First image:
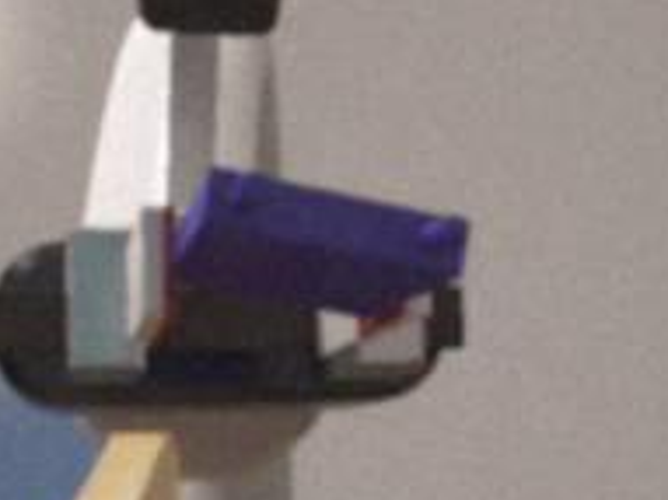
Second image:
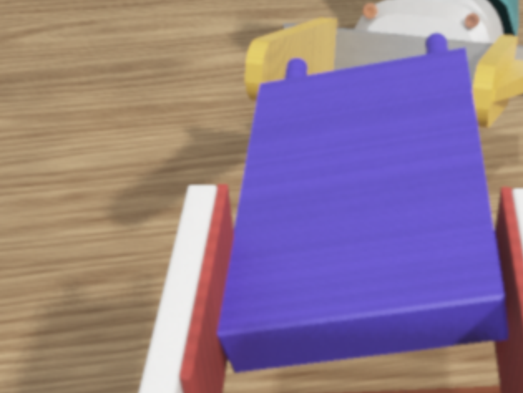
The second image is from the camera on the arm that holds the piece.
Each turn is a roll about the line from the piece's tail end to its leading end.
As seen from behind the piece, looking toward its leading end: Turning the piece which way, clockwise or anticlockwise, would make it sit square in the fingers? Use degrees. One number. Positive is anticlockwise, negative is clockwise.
-12
